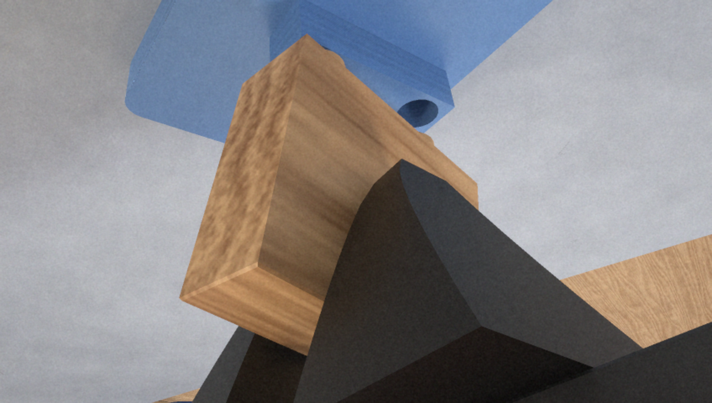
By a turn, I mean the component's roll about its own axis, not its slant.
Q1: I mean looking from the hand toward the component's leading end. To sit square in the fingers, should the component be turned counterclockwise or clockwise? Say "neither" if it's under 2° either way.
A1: Counterclockwise
